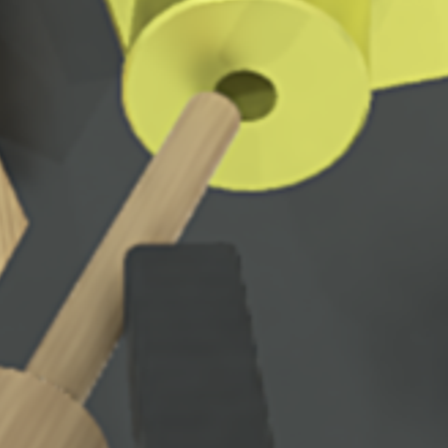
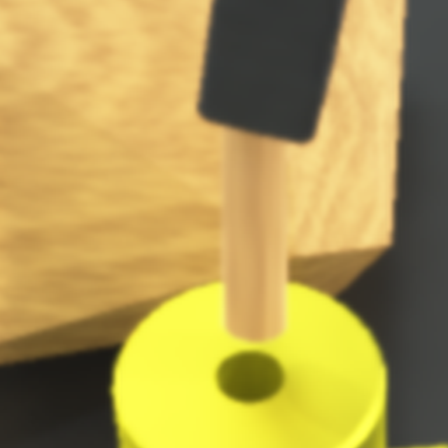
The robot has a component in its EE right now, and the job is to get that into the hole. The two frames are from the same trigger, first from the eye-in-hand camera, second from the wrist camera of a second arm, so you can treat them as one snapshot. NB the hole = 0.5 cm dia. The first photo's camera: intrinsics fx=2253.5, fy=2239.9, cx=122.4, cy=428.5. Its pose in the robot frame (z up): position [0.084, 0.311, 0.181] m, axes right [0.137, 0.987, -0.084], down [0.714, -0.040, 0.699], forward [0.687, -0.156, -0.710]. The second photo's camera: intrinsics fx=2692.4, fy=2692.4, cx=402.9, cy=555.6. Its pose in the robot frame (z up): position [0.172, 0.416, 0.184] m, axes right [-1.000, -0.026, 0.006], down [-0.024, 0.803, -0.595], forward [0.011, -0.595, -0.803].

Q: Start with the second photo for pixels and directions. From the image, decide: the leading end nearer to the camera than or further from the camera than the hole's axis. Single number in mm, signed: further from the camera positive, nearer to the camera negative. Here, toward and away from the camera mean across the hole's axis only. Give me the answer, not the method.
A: 2.2

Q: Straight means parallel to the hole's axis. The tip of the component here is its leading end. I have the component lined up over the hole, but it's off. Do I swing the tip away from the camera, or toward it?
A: Away from the camera.

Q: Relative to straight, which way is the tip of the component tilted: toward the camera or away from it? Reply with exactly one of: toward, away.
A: toward

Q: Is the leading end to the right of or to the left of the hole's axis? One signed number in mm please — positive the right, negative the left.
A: 0.6
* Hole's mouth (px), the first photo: [245, 96]
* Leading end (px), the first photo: [213, 116]
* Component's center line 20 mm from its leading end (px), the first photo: [116, 280]
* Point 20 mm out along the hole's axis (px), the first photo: [232, 265]
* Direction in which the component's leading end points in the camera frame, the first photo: [0.36, -0.67, 0.65]
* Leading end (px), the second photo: [254, 325]
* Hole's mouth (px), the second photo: [249, 376]
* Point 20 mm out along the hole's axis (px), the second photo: [237, 172]
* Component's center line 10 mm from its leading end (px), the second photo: [255, 198]
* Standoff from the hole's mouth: 2.8 mm
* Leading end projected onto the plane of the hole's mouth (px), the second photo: [256, 351]
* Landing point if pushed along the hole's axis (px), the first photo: [215, 94]
